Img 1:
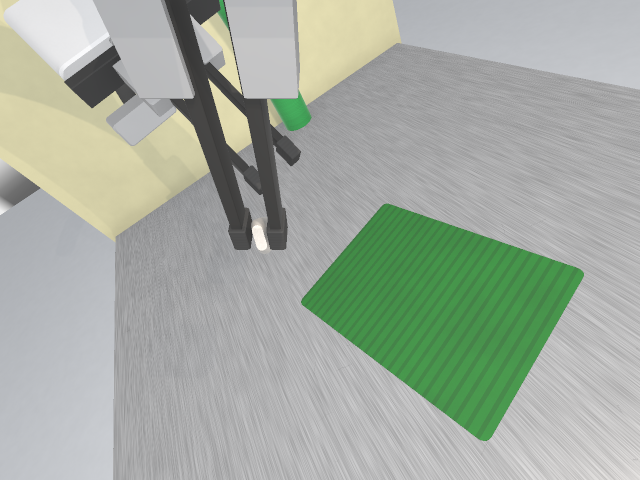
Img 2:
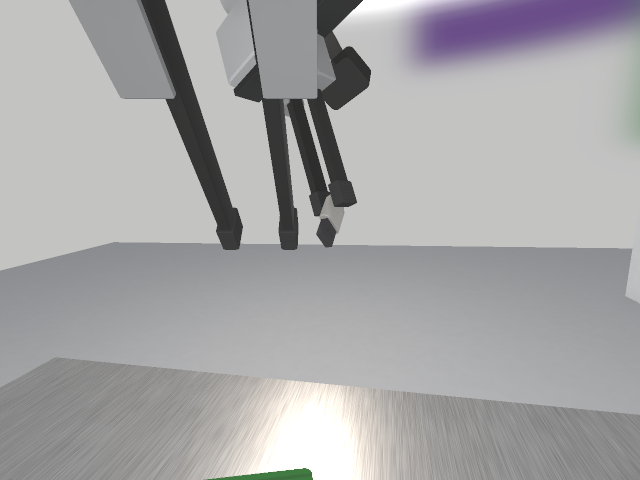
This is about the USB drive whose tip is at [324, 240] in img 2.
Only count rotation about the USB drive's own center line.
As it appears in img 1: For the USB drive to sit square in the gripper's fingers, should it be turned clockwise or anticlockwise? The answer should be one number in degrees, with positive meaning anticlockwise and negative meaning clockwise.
-15
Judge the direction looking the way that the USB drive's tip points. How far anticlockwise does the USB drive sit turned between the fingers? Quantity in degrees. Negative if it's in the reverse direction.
+15
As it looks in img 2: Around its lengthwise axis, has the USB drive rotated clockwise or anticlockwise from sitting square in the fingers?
clockwise
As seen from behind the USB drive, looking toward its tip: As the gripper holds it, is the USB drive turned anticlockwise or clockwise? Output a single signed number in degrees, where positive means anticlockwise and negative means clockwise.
+15
